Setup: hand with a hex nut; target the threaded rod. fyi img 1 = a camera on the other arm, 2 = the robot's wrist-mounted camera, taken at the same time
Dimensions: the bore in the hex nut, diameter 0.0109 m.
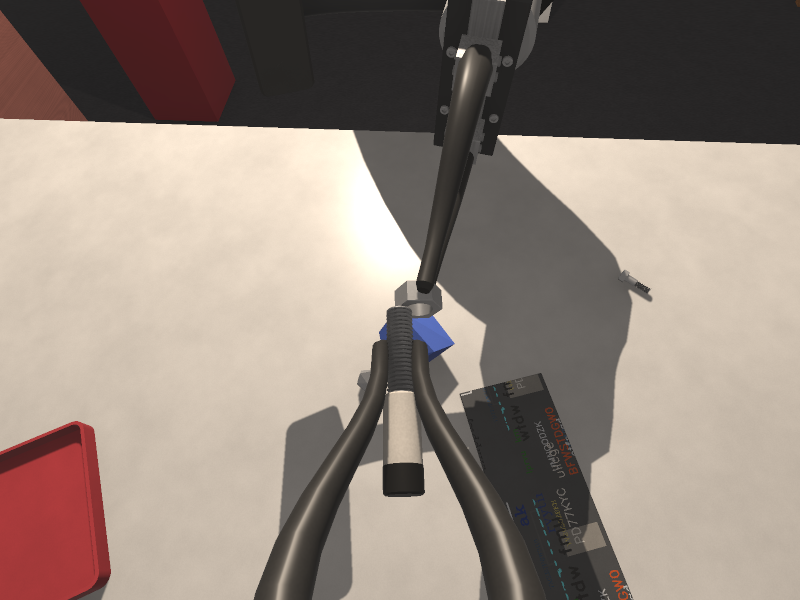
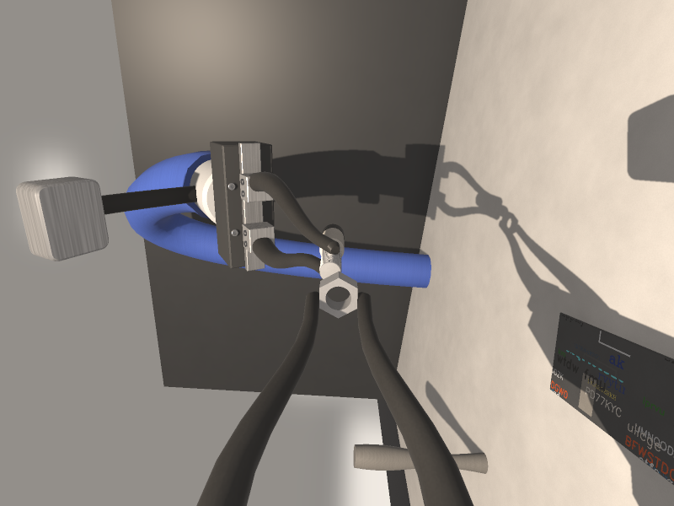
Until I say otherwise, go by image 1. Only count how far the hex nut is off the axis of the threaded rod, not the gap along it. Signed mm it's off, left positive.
-7.6 mm
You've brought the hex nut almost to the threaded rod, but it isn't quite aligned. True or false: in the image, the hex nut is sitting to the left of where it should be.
False
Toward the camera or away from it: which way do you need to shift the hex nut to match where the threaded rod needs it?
Toward
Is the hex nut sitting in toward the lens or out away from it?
out
